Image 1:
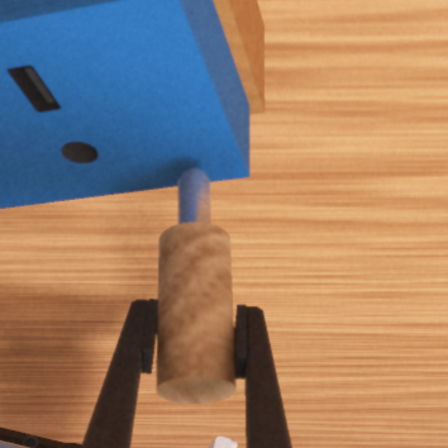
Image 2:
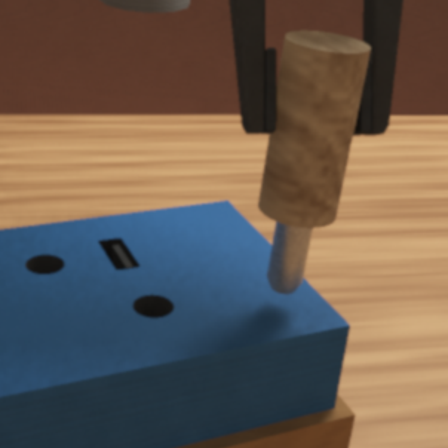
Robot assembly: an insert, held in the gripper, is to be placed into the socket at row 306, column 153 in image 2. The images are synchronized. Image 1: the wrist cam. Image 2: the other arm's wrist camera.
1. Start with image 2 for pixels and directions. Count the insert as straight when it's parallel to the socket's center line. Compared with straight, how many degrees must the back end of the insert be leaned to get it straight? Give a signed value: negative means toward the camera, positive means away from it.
-2.3°
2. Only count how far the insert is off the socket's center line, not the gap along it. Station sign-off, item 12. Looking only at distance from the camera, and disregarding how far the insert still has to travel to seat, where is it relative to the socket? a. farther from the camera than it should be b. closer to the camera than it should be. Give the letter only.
a
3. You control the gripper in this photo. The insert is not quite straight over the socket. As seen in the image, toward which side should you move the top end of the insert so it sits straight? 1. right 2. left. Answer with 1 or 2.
2
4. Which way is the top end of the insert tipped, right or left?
It's tipped right.
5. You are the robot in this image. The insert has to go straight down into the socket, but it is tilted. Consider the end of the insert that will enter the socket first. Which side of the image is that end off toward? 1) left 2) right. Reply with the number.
1
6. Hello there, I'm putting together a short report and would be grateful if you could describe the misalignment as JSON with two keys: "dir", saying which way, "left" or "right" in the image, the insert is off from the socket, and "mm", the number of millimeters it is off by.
{"dir": "right", "mm": 24}
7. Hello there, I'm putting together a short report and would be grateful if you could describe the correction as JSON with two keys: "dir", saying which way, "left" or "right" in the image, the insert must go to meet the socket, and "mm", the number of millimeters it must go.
{"dir": "left", "mm": 24}
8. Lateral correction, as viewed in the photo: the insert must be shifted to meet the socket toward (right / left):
Left
